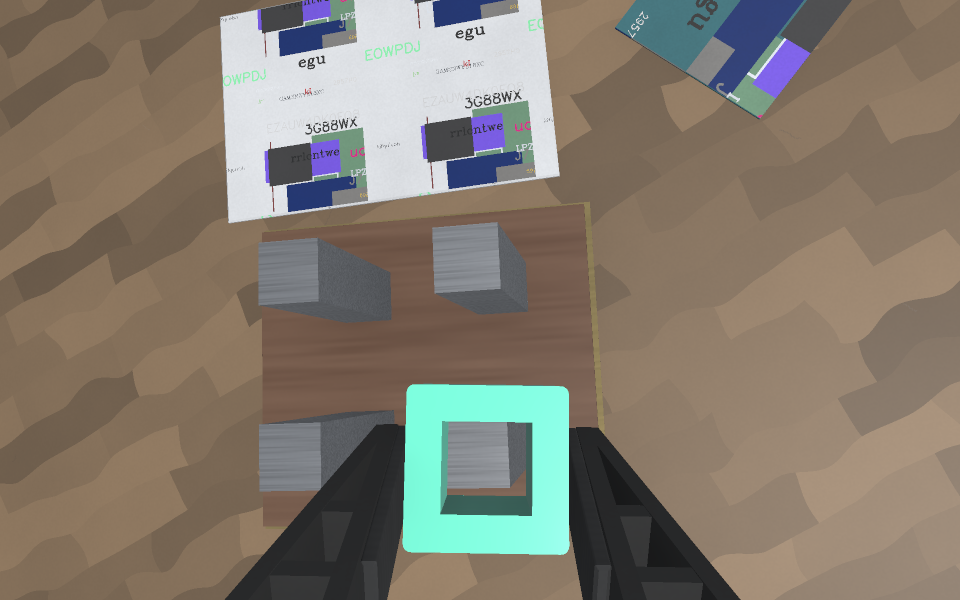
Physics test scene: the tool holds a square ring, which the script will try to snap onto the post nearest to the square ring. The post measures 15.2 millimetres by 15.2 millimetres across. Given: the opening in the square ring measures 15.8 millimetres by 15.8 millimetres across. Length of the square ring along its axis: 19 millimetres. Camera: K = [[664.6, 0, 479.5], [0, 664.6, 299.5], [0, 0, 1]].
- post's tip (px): (474, 452)
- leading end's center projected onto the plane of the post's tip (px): (494, 449)

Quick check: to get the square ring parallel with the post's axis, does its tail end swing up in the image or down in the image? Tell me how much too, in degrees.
0°

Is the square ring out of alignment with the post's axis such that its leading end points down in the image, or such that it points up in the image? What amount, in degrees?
0°

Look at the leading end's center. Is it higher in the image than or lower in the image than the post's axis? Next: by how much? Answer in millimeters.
higher, 1 mm

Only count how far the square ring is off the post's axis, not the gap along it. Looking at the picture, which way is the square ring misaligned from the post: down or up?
Up
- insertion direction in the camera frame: [0.18, 0.11, 0.98]
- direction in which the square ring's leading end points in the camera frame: [0.01, 0.12, 0.99]

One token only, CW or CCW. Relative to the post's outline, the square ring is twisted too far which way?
CW

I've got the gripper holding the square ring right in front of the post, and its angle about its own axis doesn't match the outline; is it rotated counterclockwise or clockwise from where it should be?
It's rotated 3° clockwise from where it should be.
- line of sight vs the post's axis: 13°

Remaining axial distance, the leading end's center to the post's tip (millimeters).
Hard to tell from nearly end-on: probably 2 to 18 mm. A look from the side would settle it.
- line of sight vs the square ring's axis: 6°

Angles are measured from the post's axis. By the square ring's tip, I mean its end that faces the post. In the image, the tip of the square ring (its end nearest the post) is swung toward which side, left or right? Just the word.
left

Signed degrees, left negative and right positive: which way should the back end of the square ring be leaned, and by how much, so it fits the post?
-10°
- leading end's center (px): (486, 455)
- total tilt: 10°
